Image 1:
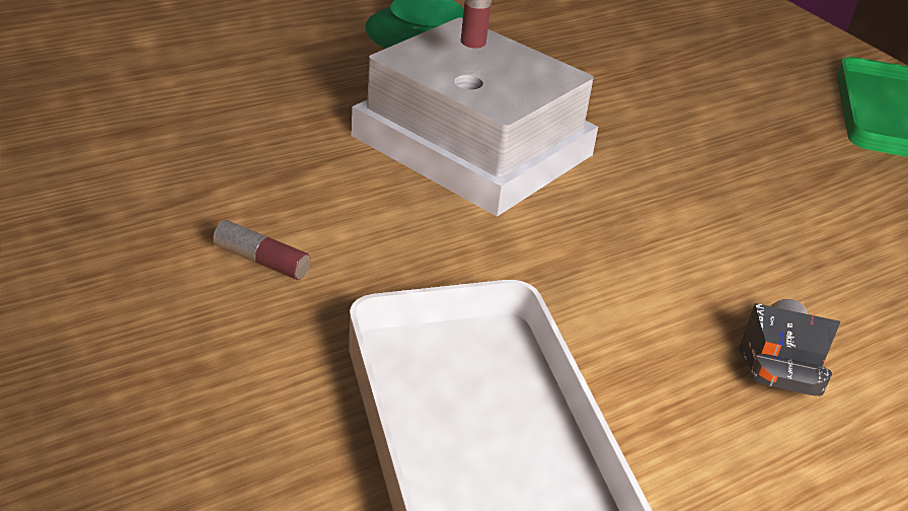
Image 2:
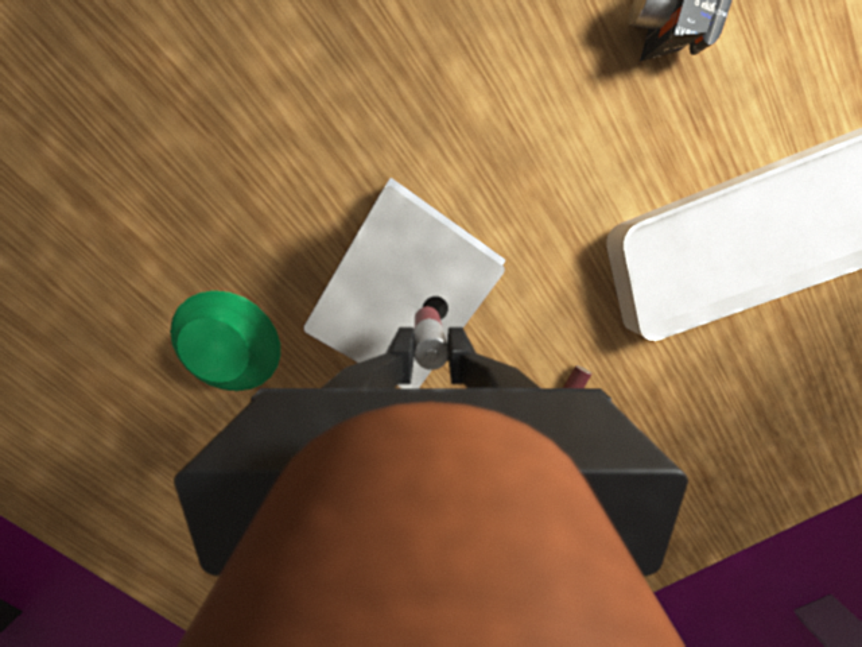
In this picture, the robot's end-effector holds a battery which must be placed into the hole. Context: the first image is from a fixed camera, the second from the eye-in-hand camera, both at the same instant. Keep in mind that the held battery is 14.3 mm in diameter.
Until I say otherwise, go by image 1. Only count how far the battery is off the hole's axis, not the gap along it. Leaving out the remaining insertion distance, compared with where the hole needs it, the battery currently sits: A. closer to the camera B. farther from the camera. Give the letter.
B
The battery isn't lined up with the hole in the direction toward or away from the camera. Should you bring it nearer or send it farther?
Nearer
